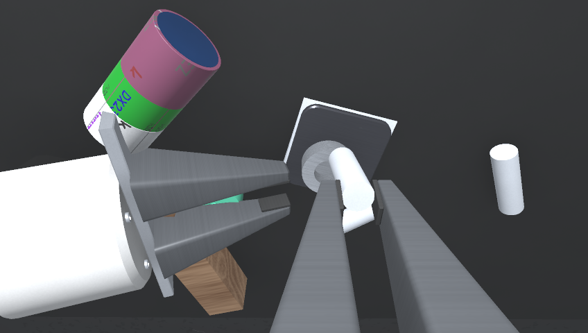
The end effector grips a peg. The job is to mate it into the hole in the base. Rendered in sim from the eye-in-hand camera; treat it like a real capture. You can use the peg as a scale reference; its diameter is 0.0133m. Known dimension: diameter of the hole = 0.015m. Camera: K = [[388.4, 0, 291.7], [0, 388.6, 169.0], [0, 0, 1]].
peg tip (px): (341, 159)
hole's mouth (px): (328, 172)
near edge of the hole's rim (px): (326, 161)
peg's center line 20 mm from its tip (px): (348, 174)
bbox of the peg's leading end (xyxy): [328, 147, 354, 171]
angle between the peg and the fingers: 18.3 degrees
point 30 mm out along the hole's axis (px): (333, 208)
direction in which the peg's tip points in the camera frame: [-0.04, -0.37, 0.93]
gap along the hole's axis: 3.5 mm
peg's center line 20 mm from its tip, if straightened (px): (346, 182)

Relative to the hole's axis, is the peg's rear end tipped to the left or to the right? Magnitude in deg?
4.1 degrees right

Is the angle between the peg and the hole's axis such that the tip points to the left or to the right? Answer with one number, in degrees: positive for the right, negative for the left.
-4.1

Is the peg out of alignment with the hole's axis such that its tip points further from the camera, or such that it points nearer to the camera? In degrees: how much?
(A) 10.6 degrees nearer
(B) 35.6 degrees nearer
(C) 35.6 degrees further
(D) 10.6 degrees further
D

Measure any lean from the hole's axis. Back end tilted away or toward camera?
toward

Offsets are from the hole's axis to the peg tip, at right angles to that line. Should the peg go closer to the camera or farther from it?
Farther

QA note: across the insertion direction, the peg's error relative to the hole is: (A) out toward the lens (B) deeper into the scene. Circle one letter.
A
